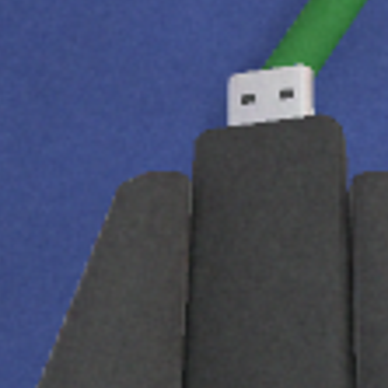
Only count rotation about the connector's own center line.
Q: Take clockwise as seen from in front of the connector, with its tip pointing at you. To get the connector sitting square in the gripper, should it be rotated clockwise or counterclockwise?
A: Counterclockwise

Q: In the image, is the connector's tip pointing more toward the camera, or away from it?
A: Away
